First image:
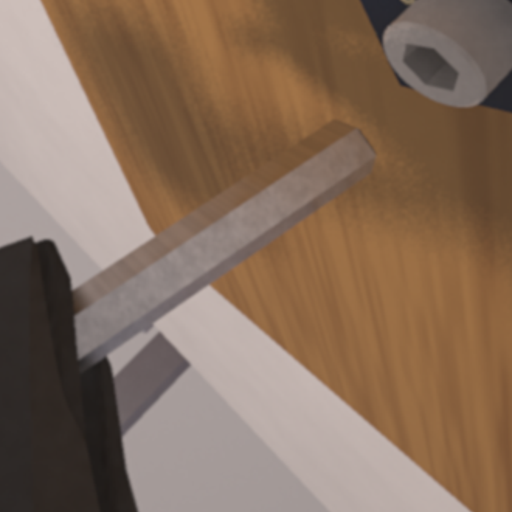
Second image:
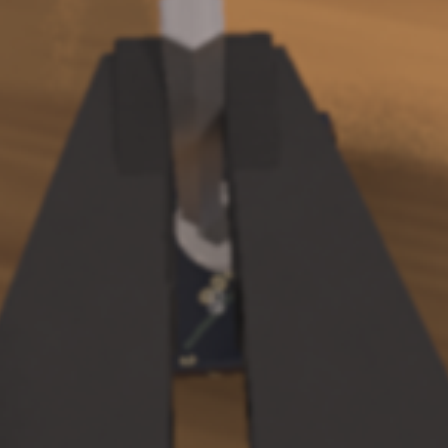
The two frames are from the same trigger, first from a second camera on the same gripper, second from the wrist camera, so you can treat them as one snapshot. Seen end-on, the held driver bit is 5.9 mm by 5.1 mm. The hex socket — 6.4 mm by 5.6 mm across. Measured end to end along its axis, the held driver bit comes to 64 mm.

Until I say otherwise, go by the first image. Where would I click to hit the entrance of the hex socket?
(429,67)
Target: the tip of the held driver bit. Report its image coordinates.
(355,143)
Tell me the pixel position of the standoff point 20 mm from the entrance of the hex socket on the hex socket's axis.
(302,196)
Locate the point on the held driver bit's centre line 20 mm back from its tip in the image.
(192,252)
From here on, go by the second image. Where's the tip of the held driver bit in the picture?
(200,206)
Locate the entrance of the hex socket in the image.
(216,222)
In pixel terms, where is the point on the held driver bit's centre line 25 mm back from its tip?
(198,148)
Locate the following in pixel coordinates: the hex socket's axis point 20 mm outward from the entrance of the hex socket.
(191,195)
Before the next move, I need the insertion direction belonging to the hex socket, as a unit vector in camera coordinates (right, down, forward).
[0.13, 0.22, 0.97]
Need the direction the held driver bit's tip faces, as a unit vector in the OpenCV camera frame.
[-0.02, 0.30, 0.95]
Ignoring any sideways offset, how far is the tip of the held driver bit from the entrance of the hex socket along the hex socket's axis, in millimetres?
12.1 mm
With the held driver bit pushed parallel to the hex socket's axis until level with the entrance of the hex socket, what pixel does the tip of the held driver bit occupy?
(215,222)
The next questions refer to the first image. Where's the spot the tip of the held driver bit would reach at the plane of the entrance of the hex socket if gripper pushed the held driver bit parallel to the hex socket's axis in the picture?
(429,68)
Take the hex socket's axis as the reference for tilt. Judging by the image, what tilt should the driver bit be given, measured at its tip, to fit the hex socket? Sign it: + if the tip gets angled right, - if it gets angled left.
-9.3°
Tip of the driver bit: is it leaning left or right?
Right.
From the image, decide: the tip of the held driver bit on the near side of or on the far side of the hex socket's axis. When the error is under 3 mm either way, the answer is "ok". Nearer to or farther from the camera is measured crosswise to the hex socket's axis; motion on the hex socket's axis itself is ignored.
ok
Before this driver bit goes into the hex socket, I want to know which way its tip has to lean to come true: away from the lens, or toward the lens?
Toward the lens
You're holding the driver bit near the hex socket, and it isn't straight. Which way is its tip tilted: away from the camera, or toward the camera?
away
